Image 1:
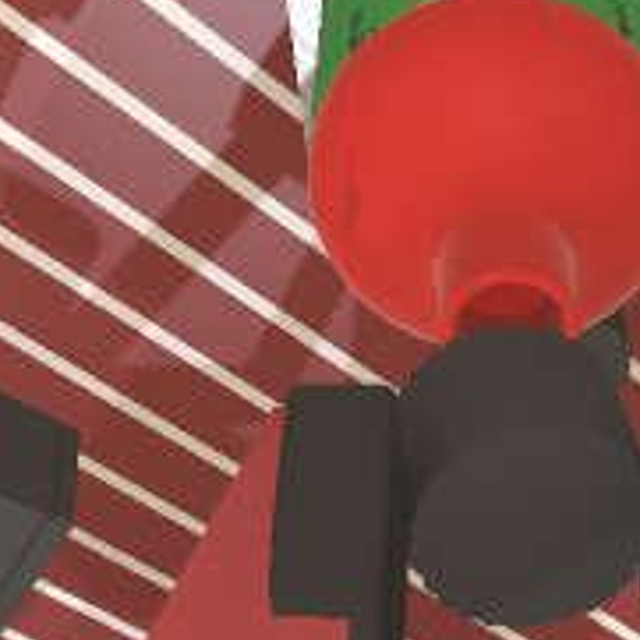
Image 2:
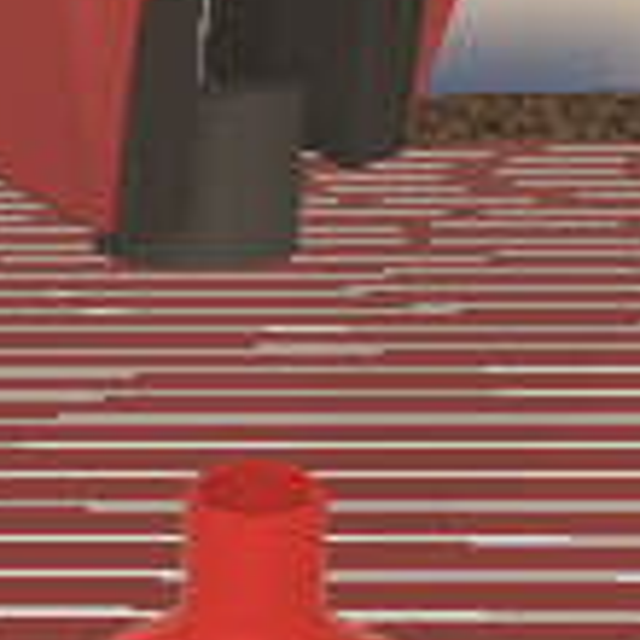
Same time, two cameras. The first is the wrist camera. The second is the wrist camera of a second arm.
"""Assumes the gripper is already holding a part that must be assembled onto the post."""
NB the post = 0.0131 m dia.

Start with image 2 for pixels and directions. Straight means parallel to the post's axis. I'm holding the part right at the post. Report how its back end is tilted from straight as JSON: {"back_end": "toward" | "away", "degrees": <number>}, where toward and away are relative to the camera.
{"back_end": "away", "degrees": 7}

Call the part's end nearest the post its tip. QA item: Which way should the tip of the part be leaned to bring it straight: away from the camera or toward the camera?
The tip should be leaned 7° away from the camera.

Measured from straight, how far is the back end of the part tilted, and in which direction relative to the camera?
7°, away from the camera

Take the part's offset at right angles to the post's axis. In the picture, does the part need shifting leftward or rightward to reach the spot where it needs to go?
It needs shifting rightward.

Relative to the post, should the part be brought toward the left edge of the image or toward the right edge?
It should be brought toward the right edge.

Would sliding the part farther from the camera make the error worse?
Yes

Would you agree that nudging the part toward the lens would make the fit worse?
No
